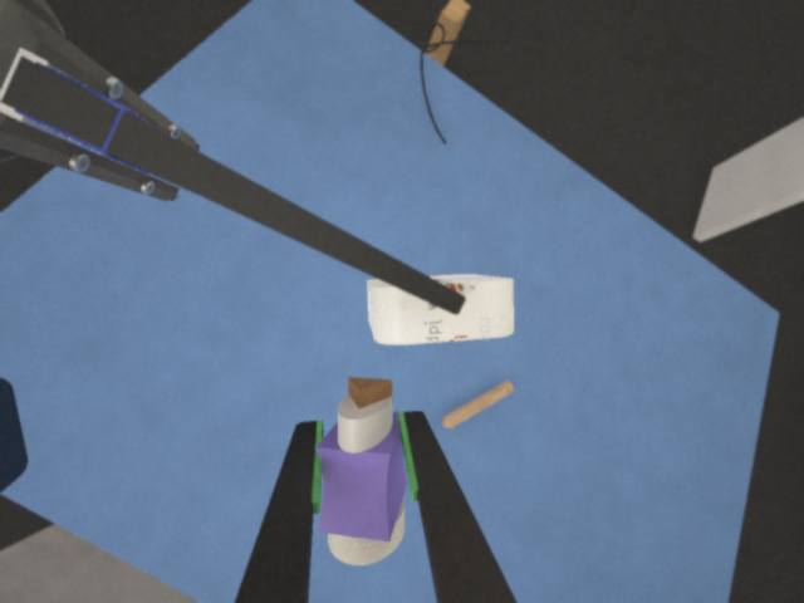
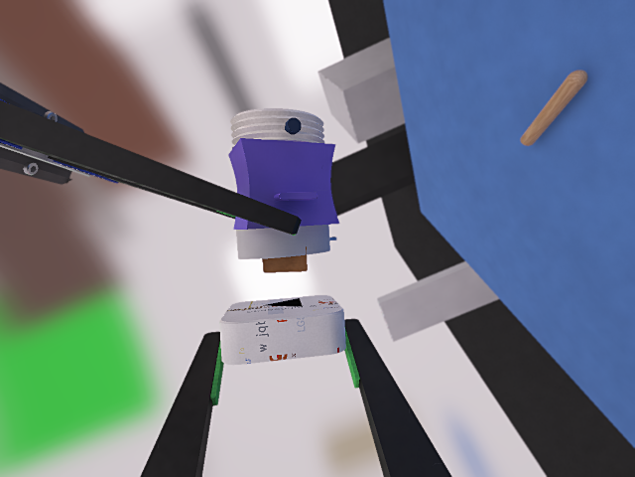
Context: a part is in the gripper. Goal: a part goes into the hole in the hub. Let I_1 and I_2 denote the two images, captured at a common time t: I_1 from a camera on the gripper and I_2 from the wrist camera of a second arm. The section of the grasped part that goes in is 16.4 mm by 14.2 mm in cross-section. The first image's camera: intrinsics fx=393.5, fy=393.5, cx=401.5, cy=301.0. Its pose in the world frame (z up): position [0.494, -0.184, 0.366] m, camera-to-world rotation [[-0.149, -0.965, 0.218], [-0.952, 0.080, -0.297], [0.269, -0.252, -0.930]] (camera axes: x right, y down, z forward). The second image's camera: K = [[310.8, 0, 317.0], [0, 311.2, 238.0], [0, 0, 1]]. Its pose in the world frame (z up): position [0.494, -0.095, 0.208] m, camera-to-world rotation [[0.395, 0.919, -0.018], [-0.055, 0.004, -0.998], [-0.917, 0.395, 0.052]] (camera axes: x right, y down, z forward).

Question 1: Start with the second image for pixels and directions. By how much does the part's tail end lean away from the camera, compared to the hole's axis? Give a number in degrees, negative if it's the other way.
-3
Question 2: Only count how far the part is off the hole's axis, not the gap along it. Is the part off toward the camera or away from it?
toward
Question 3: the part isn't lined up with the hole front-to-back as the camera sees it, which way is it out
forward, toward the camera
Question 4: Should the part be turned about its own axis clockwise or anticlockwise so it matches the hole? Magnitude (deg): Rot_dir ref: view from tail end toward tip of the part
18 degrees clockwise
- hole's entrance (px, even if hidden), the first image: [448, 324]
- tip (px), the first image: [366, 382]
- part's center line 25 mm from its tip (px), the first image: [366, 451]
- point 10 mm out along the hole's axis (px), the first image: [449, 352]
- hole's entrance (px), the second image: [288, 303]
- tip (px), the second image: [287, 270]
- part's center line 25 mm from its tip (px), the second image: [283, 203]
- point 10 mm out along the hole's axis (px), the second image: [286, 281]
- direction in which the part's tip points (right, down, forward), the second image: [0.05, 1.00, 0.06]
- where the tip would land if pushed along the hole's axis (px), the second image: [290, 318]
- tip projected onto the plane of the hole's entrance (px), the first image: [363, 330]
